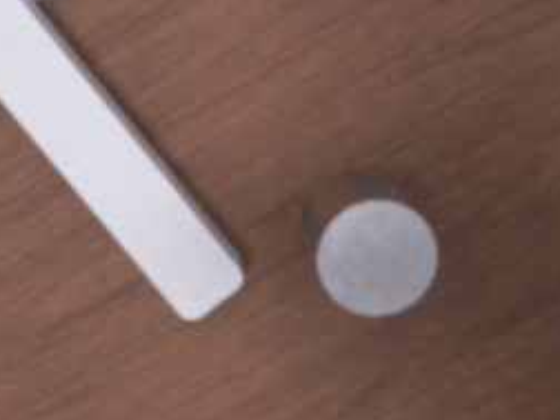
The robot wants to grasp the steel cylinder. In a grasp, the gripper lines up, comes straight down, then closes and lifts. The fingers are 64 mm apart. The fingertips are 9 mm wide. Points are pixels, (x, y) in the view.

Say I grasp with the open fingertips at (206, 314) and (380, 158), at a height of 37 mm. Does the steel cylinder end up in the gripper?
No.
